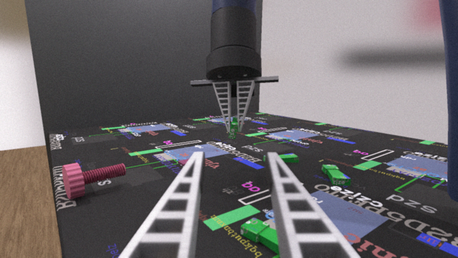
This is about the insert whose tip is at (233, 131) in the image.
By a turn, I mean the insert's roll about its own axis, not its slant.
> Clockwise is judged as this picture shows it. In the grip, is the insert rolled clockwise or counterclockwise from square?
Clockwise
